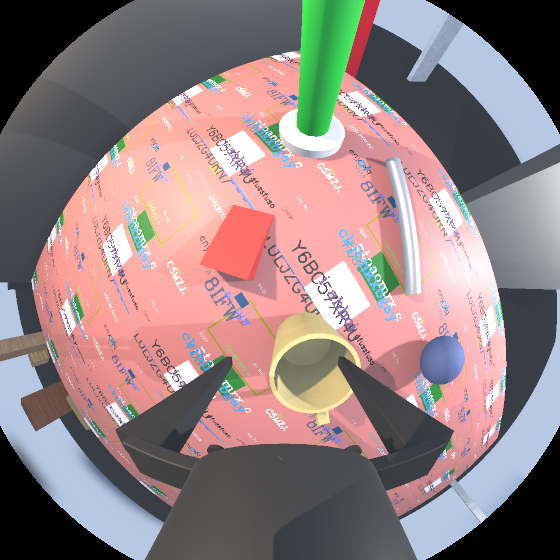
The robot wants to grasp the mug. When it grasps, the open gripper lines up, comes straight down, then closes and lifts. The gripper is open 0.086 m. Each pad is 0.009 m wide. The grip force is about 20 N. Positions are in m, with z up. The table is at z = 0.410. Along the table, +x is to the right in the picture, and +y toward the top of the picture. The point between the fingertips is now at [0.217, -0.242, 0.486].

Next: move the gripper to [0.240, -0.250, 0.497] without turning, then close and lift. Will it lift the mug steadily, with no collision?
Yes

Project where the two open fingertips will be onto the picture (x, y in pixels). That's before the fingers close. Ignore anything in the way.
[257, 376] and [367, 372]

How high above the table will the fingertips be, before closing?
0.087 m

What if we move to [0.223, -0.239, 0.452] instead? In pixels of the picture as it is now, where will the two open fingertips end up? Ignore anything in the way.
[246, 344] and [334, 344]

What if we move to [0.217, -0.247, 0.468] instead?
[237, 358] and [332, 358]

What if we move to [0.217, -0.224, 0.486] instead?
[231, 340] and [339, 340]

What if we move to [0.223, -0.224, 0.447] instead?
[246, 328] and [334, 328]

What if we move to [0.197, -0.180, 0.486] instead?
[205, 284] and [315, 284]

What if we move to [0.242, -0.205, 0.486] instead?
[260, 316] and [369, 314]

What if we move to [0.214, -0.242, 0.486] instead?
[227, 360] and [333, 361]

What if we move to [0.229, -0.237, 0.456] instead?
[251, 344] and [342, 343]
